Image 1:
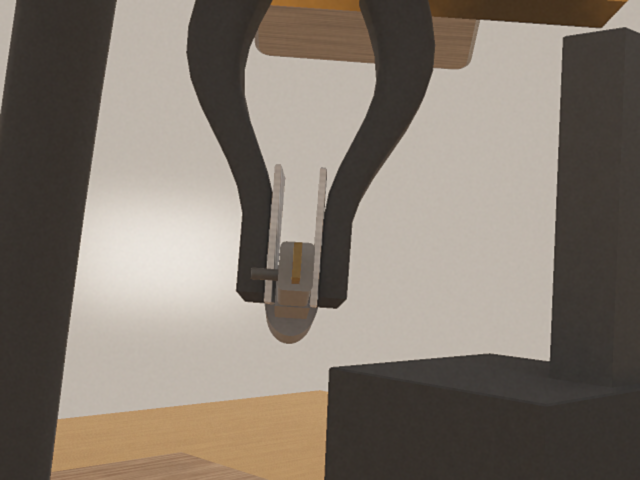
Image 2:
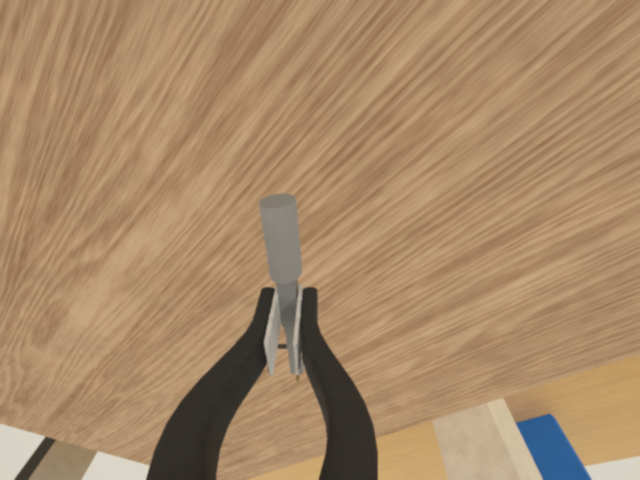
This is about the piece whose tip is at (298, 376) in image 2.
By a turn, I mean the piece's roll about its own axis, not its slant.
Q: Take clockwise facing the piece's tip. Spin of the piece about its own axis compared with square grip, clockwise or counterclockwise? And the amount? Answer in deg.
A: counterclockwise, 1°
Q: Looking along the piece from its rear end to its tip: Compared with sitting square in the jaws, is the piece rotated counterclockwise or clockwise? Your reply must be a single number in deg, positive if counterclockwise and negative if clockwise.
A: -1
